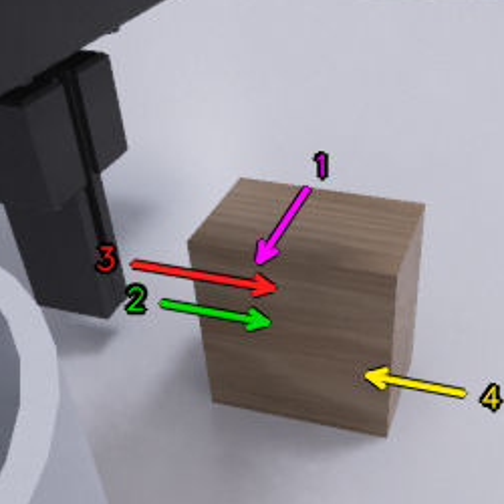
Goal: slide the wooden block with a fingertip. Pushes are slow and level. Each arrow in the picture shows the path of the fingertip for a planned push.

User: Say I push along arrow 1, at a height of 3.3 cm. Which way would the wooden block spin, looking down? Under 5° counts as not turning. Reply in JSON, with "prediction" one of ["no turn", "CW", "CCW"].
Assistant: {"prediction": "CCW"}
